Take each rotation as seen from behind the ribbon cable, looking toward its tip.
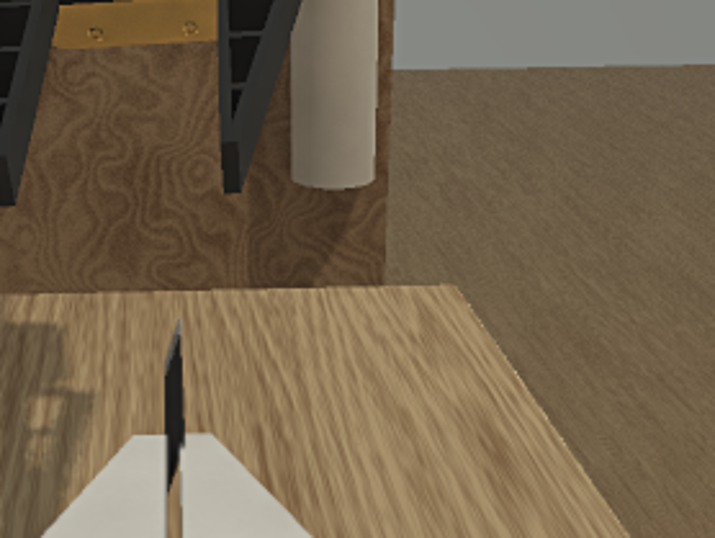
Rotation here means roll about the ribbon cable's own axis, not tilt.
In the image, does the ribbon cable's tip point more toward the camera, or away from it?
Away
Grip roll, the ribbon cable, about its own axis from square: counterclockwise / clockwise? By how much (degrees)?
Clockwise, 18.7°
